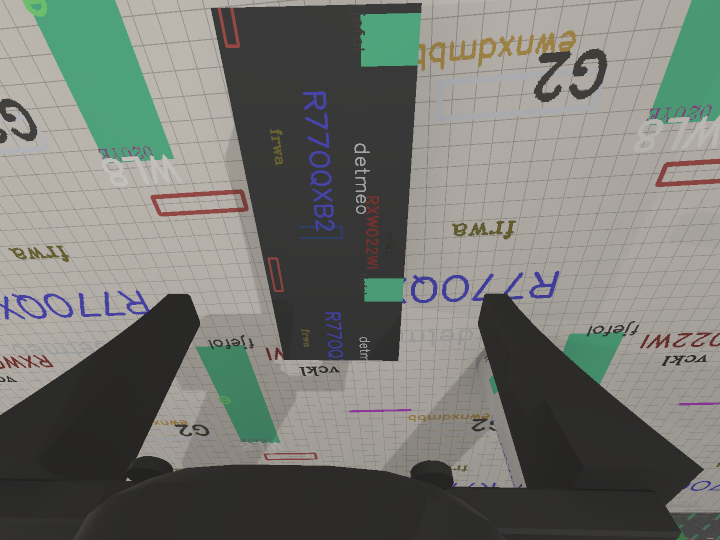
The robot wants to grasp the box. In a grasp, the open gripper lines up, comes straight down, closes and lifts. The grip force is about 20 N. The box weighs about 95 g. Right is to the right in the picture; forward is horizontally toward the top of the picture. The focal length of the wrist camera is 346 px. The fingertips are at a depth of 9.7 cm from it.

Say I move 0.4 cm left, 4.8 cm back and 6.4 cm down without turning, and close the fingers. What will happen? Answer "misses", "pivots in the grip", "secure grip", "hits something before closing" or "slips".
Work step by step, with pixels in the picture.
Open fingertips: [263, 298] and [420, 297]
Their height above the table: 2.6 cm
Way in: clear.
The fingers overlap it by 3.0 cm from their tips.
Width at the pads: 5.2 cm
Once gripped, the pads press on it head-on.
Weight: about 95 g
Center of mass: [338, 204], 5.3 cm horizontally from the middle of where it's gripped
The pads can hold that.
Answer: secure grip
